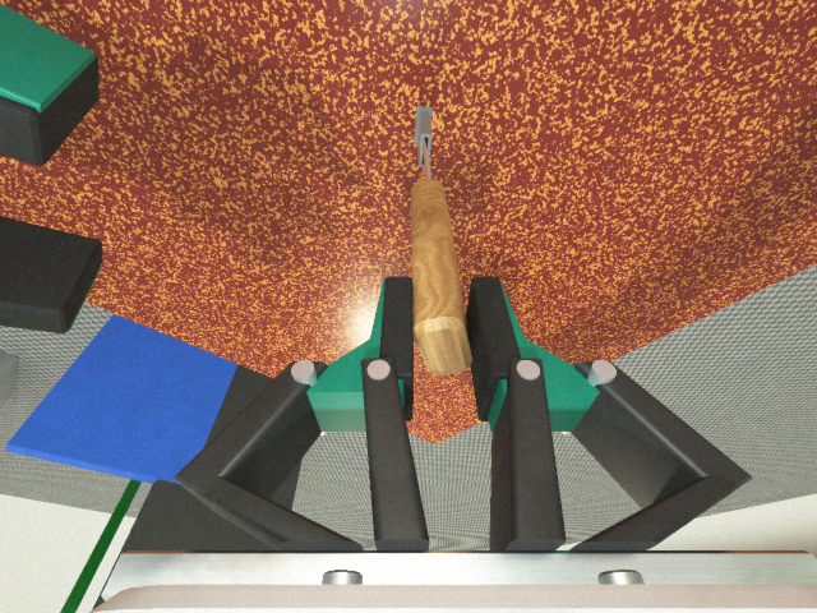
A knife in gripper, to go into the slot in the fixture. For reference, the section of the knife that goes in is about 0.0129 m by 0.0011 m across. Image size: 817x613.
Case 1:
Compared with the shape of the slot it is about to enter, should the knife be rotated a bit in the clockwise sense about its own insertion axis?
Yes
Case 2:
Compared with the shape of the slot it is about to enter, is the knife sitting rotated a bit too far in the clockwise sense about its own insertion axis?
No
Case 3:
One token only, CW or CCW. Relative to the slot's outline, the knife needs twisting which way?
CW
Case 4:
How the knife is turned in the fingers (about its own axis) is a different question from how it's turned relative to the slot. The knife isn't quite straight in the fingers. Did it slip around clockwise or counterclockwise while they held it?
It slipped around counterclockwise, 16 degrees.
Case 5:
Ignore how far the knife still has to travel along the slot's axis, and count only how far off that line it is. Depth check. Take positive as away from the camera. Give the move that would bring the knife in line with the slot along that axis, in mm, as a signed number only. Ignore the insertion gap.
+3
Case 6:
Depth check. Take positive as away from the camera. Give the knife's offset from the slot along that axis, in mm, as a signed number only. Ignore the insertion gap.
-3
